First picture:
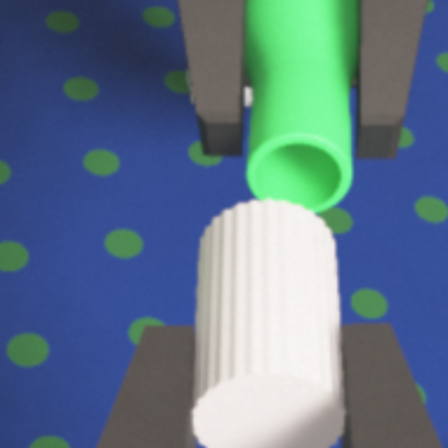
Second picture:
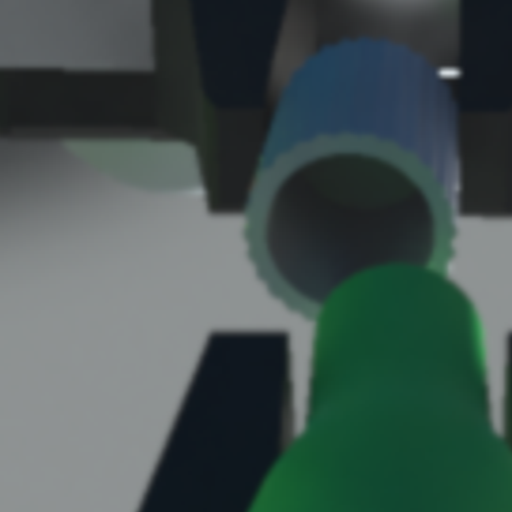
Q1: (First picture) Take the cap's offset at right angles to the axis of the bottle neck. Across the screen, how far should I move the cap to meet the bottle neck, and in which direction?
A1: 4.3 mm to the right
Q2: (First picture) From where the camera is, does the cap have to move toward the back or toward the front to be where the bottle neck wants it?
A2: front
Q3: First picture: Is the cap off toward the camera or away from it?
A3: away
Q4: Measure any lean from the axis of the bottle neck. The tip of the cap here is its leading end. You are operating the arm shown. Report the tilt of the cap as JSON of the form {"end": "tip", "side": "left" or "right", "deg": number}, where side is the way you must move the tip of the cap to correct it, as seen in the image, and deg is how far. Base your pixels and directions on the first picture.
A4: {"end": "tip", "side": "right", "deg": 2}
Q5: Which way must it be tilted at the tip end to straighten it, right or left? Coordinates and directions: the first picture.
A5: right
